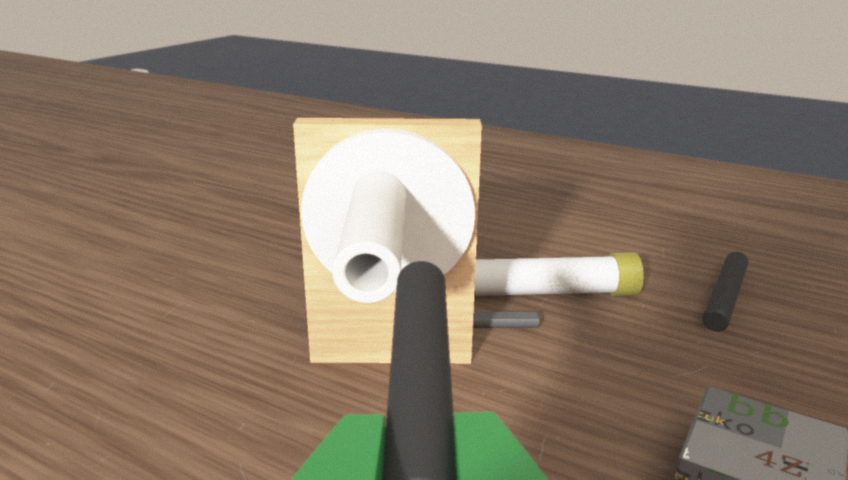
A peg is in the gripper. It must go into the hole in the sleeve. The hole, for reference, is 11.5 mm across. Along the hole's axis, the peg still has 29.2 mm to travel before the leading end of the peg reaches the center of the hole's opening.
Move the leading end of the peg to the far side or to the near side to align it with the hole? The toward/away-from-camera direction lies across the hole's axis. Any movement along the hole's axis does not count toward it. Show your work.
Tip at x=420, y=280, hole at x=366, y=273
Gap along the axis ≈ 29.2 mm
Pushed straight in, it lands at x=421, y=227
Its miss has a component of 51.4 px to the near side
Scale that way ≈ 3.46 px/mm
Offset = 51.4 / 3.46 = 14.9 mm
Answer: Far side
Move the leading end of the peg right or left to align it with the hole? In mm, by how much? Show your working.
Tip at x=420, y=280, hole at x=366, y=273
Gap along the axis ≈ 29.2 mm
Pushed straight in, it lands at x=421, y=227
Its miss has a component of 50.3 px right
Scale that way ≈ 3.84 px/mm
Offset = 50.3 / 3.84 = 13.1 mm
Answer: 13.1 mm left
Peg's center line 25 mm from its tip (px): x=420, y=343
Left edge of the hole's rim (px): x=344, y=272
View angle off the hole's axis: 28°
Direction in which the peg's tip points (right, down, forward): [0.00, -0.42, 0.91]
